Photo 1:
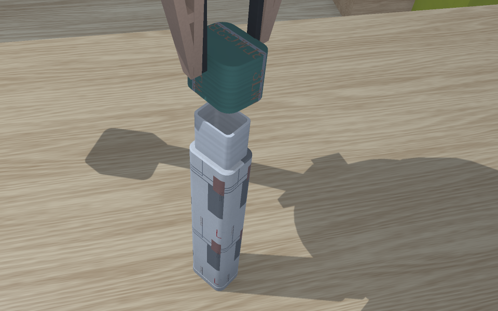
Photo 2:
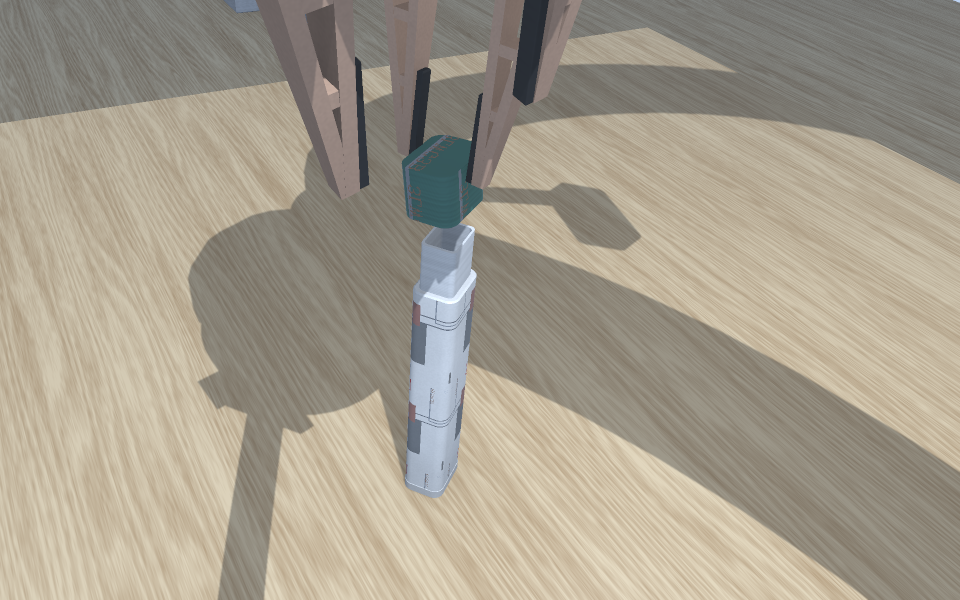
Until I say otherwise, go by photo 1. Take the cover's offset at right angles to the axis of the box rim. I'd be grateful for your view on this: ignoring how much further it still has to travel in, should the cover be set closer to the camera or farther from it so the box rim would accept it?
closer

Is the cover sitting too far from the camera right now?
Yes

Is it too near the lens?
No

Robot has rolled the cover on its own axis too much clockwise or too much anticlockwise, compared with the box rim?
clockwise

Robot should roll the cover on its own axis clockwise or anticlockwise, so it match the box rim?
anticlockwise

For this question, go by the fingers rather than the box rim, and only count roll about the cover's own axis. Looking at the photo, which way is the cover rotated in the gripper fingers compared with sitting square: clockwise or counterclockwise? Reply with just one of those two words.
counterclockwise

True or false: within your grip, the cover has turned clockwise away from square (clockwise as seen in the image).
False

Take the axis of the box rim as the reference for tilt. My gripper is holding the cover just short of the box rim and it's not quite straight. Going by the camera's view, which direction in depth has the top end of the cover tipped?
Away from the camera

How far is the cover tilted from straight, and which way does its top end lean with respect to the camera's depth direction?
6 degrees, top end away from the camera

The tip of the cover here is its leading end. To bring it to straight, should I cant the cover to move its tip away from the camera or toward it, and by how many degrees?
Tip away from the camera, 6°
